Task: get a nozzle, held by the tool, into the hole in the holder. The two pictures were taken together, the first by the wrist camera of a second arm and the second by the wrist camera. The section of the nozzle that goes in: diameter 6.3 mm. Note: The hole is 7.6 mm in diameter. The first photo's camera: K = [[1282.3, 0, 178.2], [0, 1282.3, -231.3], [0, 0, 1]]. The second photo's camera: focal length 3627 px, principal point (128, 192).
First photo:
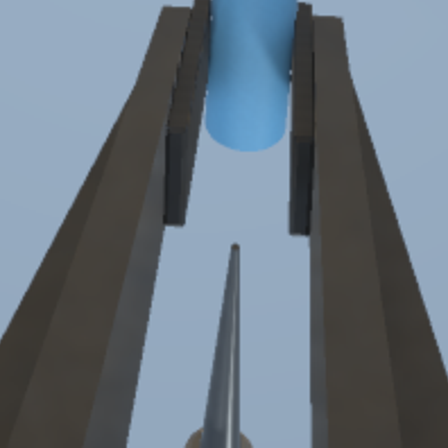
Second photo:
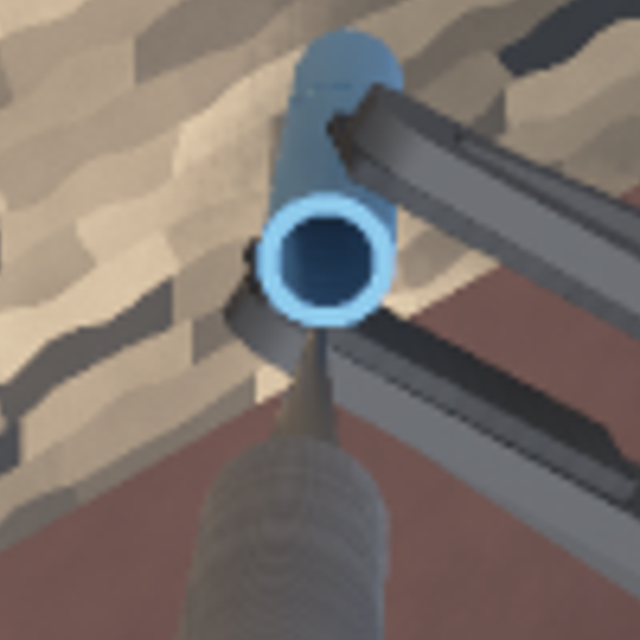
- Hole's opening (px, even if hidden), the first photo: (245, 123)
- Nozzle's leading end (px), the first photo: (235, 246)
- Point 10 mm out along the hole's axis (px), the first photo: (240, 181)
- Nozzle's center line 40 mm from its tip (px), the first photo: (220, 440)
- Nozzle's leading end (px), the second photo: (317, 335)
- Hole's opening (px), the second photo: (326, 261)
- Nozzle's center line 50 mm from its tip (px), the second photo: (290, 559)
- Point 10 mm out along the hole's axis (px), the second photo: (322, 293)
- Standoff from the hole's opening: 22.0 mm
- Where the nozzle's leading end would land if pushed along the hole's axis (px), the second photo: (326, 261)
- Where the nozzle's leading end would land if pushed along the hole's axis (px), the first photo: (245, 123)
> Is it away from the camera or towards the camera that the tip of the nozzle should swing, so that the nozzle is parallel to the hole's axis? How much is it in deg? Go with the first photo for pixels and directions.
0°
